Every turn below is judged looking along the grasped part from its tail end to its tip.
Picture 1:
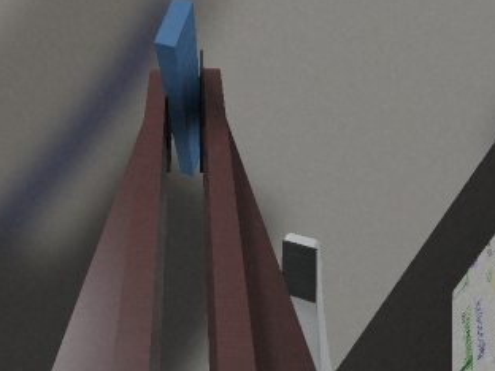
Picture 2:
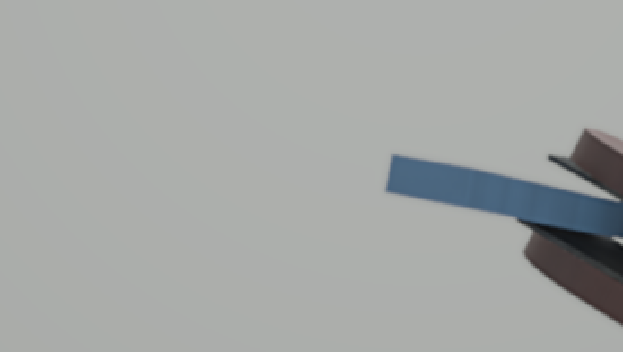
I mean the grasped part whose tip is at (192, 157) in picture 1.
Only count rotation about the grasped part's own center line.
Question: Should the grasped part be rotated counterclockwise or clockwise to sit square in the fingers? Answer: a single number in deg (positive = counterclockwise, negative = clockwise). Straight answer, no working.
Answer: 18

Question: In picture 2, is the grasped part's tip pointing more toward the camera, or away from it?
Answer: Toward
